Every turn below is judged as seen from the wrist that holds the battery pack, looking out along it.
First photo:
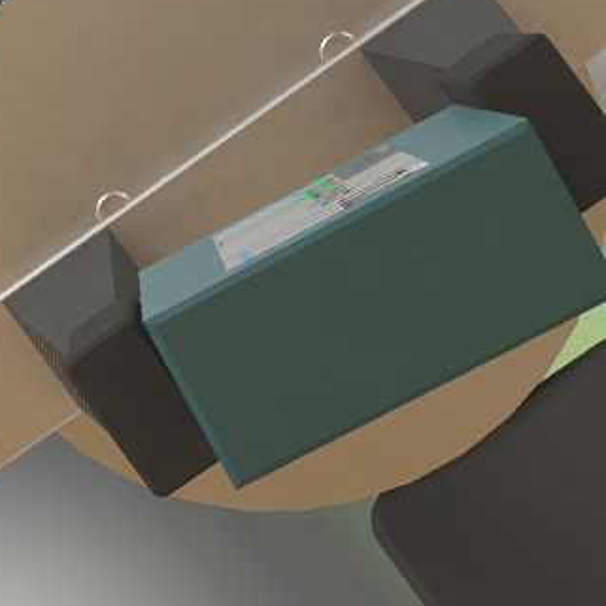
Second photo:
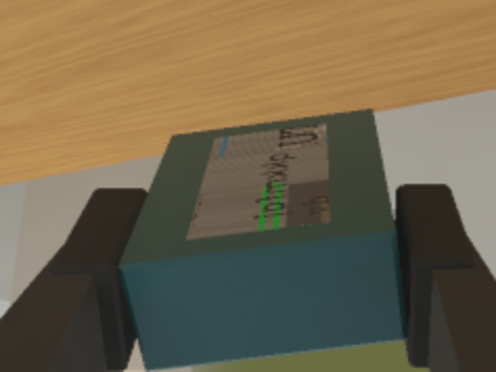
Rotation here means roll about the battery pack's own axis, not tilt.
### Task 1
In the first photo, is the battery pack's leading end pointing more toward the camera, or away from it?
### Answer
Toward
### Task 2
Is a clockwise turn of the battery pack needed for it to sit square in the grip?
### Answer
Yes
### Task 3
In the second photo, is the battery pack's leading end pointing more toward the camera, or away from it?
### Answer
Away
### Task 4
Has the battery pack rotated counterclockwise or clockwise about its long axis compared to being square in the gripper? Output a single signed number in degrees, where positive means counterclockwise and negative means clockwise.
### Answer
+7
